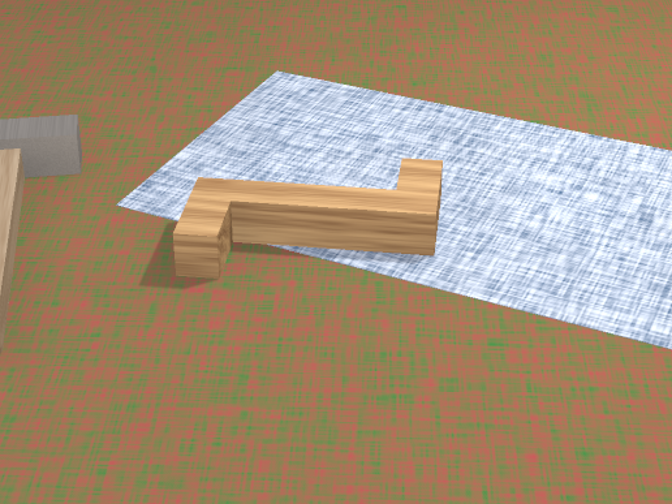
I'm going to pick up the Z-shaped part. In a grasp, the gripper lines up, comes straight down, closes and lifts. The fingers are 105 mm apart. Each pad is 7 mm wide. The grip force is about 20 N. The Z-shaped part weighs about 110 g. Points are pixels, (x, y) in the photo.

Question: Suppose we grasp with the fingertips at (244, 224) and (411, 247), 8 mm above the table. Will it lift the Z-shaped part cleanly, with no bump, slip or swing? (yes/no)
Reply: no
